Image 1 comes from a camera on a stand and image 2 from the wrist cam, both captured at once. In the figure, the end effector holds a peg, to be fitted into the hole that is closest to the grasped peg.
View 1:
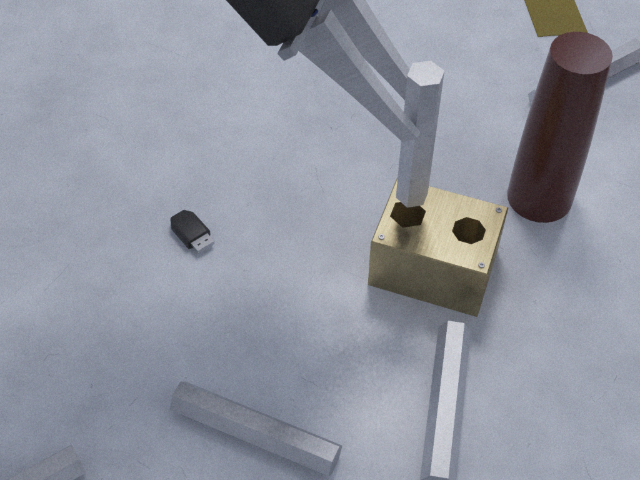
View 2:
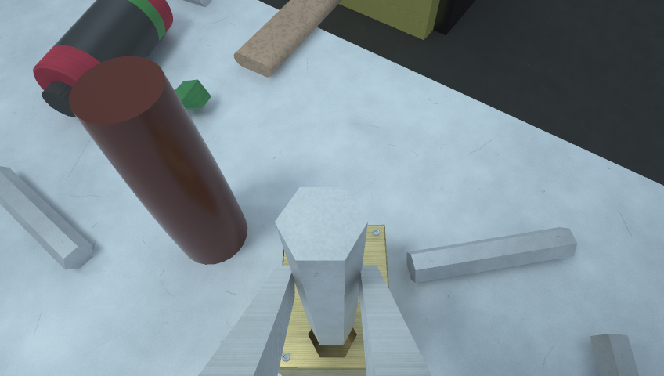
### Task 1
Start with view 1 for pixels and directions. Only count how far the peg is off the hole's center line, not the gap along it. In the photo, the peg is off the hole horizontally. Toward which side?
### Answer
The right side
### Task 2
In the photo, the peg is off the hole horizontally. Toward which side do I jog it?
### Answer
The left side
